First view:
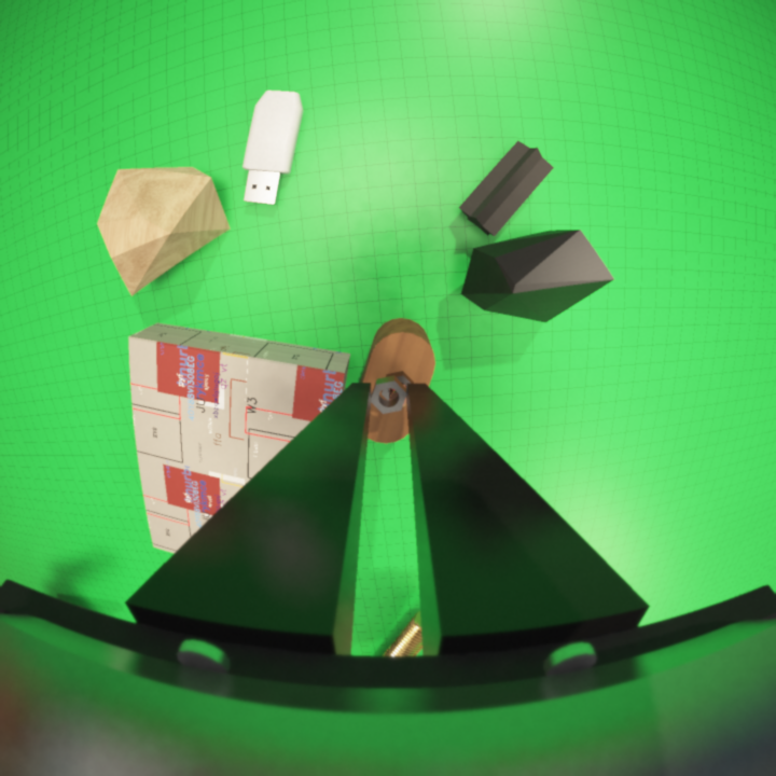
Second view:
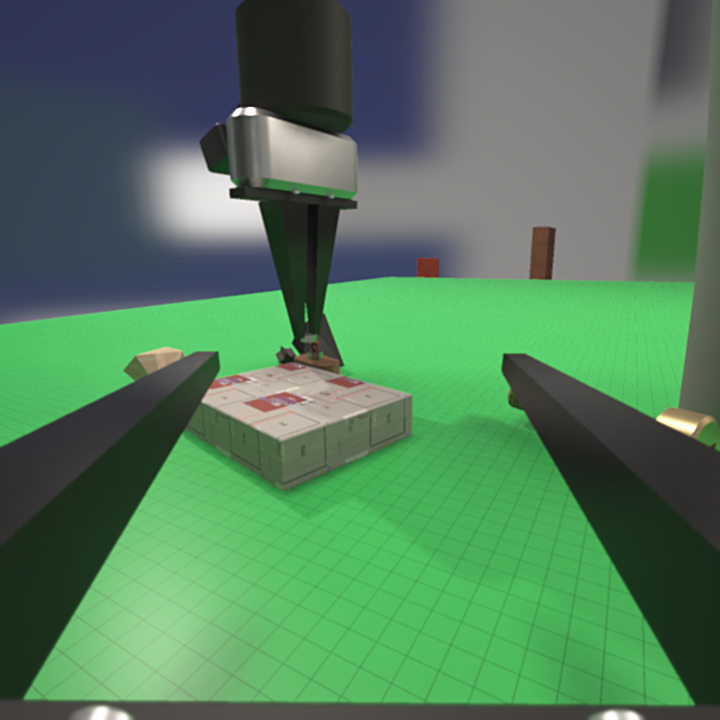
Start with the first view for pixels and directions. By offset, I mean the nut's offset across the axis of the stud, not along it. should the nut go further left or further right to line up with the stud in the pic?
further right

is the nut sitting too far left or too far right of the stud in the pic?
too far left

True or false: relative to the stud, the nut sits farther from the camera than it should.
False

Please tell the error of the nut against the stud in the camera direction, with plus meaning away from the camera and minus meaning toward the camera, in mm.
-3.0 mm

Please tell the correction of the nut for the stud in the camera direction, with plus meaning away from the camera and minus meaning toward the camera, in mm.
+3.0 mm
